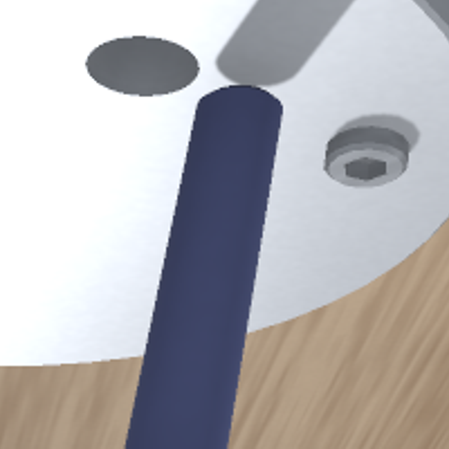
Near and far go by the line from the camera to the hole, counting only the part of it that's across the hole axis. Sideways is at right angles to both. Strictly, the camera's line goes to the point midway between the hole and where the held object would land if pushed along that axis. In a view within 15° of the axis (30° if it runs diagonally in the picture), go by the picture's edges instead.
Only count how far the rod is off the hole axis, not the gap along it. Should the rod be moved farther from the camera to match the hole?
No

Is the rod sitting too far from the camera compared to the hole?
Yes

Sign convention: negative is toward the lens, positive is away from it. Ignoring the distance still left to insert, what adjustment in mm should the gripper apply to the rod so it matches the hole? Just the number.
-0.8

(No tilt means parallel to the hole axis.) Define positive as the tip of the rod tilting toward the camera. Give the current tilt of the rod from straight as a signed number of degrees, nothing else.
3

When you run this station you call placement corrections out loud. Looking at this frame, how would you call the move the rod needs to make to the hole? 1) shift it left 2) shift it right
1

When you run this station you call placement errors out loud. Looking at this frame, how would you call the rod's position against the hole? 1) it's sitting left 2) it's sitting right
2
